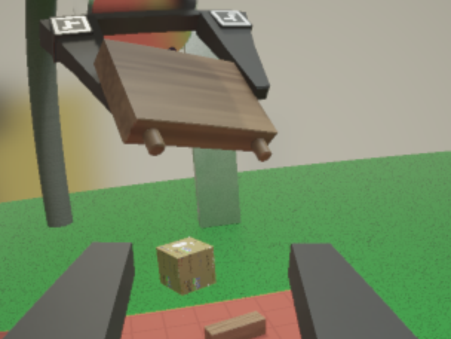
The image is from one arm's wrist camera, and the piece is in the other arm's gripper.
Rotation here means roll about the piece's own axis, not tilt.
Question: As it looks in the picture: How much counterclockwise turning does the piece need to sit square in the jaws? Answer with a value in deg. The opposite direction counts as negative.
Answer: 16
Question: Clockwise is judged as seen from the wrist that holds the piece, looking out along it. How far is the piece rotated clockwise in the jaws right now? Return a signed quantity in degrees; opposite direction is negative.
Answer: -16
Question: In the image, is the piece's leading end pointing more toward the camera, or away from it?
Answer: Toward
